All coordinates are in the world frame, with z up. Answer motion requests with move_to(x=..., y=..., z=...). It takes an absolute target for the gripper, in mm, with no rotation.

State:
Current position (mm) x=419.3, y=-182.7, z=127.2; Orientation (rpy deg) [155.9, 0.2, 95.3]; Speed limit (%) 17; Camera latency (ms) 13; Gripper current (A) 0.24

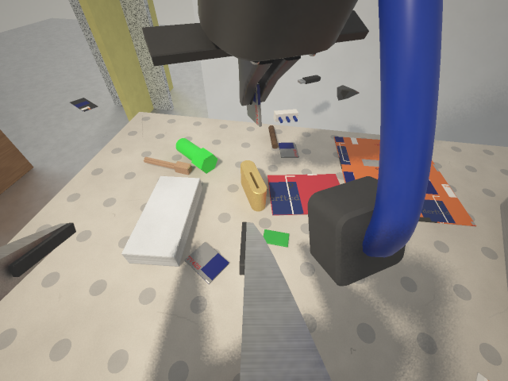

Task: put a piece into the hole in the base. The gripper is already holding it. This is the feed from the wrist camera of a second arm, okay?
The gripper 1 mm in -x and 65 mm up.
move_to(x=418.3, y=-182.7, z=192.2)
